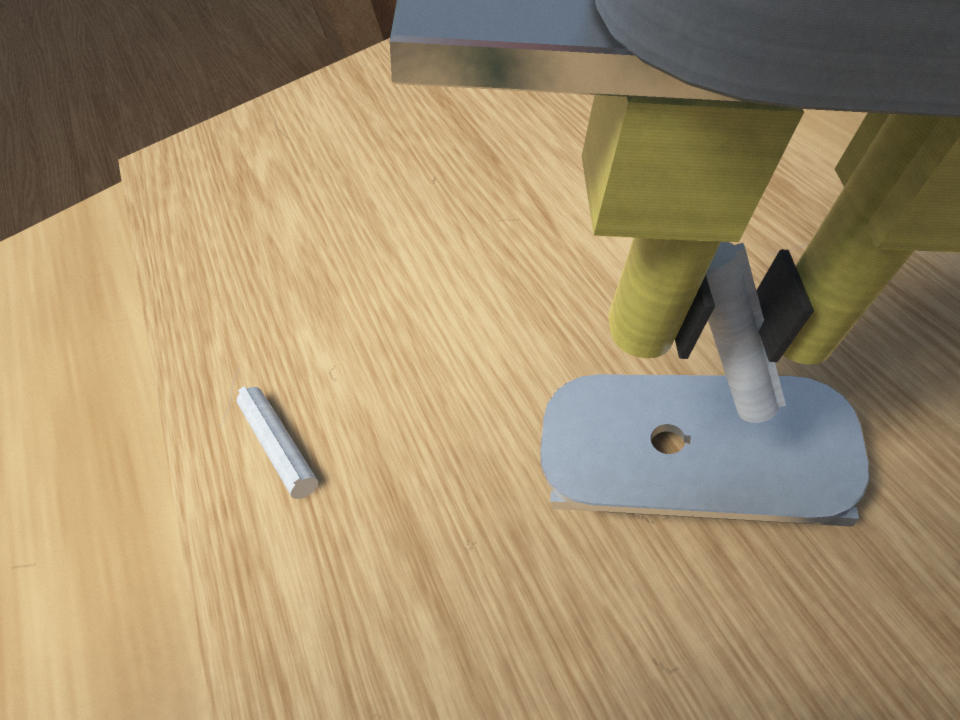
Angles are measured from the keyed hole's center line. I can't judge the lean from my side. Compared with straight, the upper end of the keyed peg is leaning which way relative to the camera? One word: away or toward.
away
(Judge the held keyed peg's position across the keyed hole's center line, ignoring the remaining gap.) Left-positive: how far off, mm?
-19.4 mm
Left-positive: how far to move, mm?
19.4 mm
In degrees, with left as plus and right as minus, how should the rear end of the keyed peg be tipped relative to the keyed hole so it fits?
-19°
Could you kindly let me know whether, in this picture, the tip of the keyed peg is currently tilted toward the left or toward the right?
The tip is tilted toward the right.
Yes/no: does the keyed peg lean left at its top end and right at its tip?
yes
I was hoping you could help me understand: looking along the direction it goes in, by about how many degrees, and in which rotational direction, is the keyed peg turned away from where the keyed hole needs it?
6° counterclockwise
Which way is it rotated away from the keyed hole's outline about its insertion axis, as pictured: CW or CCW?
CCW
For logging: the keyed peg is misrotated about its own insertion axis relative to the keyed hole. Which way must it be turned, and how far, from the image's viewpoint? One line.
clockwise 6 degrees
